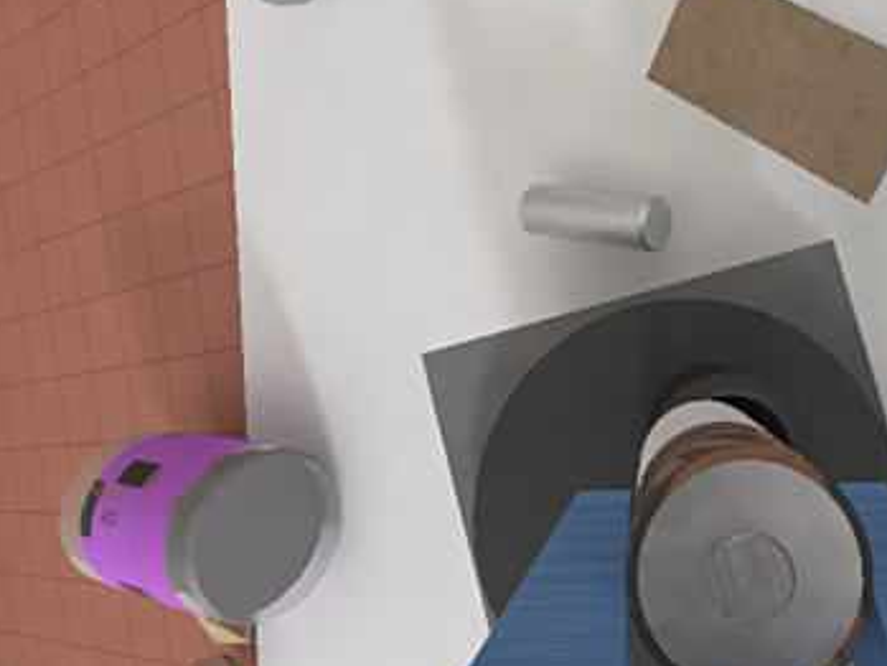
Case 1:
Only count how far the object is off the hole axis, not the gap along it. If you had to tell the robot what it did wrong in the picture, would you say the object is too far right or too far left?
I'd say it's too far left.
